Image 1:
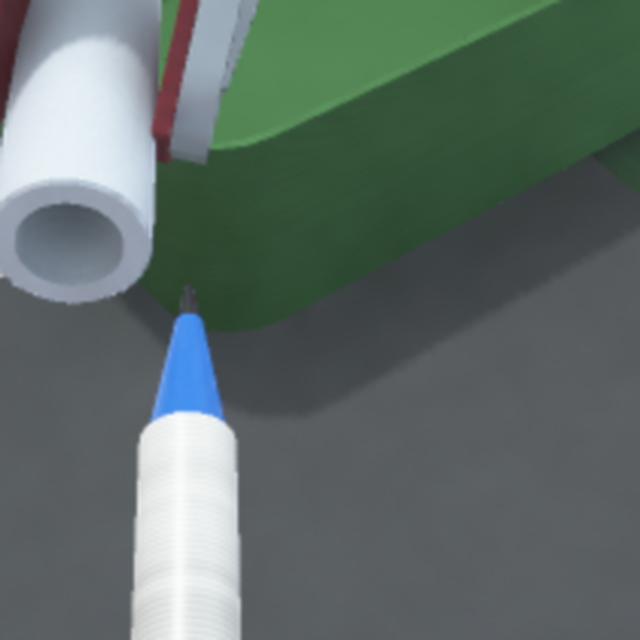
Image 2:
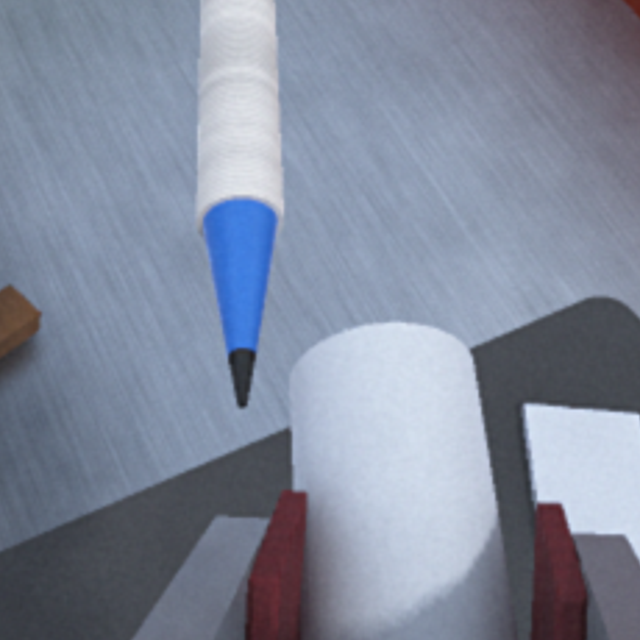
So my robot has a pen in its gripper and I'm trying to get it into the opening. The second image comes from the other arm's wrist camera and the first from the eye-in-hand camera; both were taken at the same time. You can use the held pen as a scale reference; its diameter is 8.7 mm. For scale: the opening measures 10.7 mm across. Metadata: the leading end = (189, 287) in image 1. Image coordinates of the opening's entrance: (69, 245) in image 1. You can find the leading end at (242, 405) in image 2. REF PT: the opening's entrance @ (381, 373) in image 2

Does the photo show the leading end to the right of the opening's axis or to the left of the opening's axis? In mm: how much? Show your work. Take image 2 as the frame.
Leading end at (242, 405), opening at (381, 373)
Gap along the axis ≈ 0.1 mm
Pushed straight in, it lands at (242, 407)
Its miss has a component of 141.3 px to the left
Scale that way ≈ 11.49 px/mm
Offset = 141.3 / 11.49 = 12.3 mm
Answer: 12.3 mm left
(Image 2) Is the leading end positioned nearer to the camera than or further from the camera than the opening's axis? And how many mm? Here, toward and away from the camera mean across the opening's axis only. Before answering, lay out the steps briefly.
Image 2: leading end at (242, 405), opening at (381, 373)
Image 1: leading end at (189, 287), opening at (69, 245)
Let g be the gap along the axis, d the offset away from image 2's camera, and s the offset to the right in image 2
s ≈ -12.3 mm
In image 2 it looks -1.4 mm out along the axis: 0.84 g - 0.53 d - 0.03 s = -1.4
In image 1 it looks 2.9 mm out along the axis: 0.66 g + 0.75 d - 0.01 s = 2.9
Solving: g = 0.1 mm, d = 3.6 mm
Answer: 3.6 mm further
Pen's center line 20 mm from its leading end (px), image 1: (187, 439)
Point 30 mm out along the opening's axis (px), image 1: (44, 487)
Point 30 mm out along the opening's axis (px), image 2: (356, 124)
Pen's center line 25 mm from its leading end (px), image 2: (240, 190)
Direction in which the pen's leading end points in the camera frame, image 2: [0.12, 0.69, -0.72]
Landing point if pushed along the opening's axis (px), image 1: (189, 286)
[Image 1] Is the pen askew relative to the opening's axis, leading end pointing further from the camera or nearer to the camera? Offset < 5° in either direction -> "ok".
ok
